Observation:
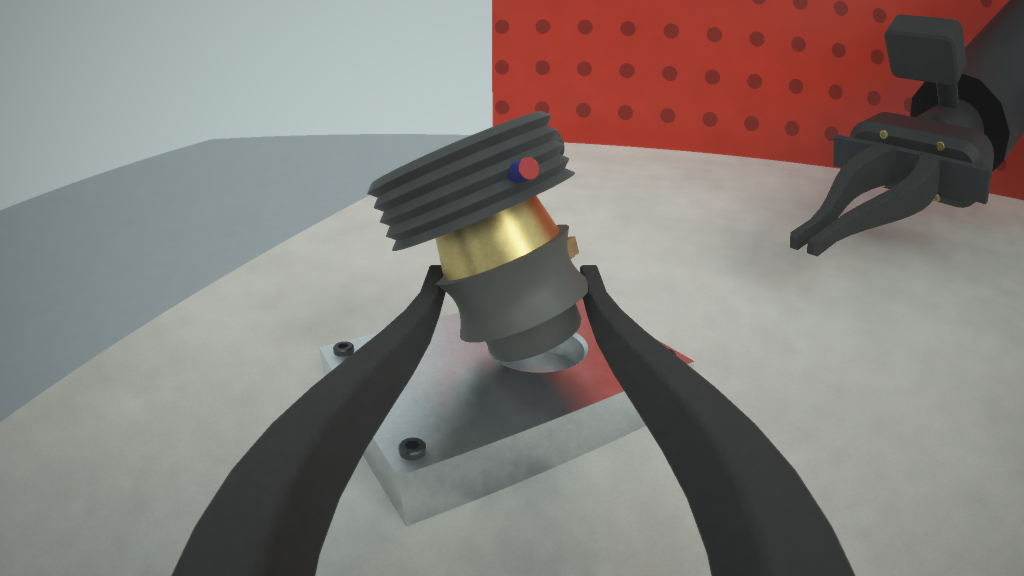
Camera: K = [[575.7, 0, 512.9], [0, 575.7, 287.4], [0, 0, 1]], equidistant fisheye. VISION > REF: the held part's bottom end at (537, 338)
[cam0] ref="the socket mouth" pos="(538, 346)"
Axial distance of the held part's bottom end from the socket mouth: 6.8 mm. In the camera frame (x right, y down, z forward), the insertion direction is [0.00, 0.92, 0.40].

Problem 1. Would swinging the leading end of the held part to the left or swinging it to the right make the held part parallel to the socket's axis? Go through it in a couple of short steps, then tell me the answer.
Leading end at (537, 338)
30 mm back along its center line: (489, 224)
If it were straight, that would be at (539, 219)
The difference has a component of 51.4 px to the left
At about 4.4 px/mm, that's 51.4 / 4.4 = 11.7 mm
Its back end leans asin(11.7 / 30) = 23° that way, so its leading end points to the right
=> Left
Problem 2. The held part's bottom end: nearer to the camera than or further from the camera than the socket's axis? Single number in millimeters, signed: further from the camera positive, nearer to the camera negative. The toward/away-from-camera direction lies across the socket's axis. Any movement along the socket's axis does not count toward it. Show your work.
Leading end at (537, 338), socket at (538, 346)
Gap along the axis ≈ 6.8 mm
Pushed straight in, it lands at (537, 362)
Its miss has a component of 16.3 px nearer to the camera
Scale that way ≈ 1.95 px/mm
Offset = 16.3 / 1.95 = 8.4 mm
=> -8.4
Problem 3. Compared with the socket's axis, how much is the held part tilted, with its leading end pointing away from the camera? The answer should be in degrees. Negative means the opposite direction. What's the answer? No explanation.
-8
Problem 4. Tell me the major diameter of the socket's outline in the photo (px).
93 px
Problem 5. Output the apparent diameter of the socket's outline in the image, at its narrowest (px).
45 px
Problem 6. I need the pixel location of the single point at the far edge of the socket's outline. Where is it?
(538, 325)
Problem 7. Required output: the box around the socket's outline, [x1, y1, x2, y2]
[491, 325, 584, 370]
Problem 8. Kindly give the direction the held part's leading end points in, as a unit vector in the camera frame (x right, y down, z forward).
[0.38, 0.90, 0.22]
